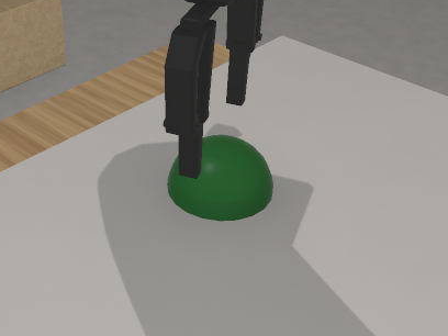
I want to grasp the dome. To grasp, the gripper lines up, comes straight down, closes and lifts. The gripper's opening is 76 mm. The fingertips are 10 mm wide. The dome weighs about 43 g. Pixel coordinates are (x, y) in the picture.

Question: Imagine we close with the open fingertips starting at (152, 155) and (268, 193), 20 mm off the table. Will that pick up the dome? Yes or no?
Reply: No
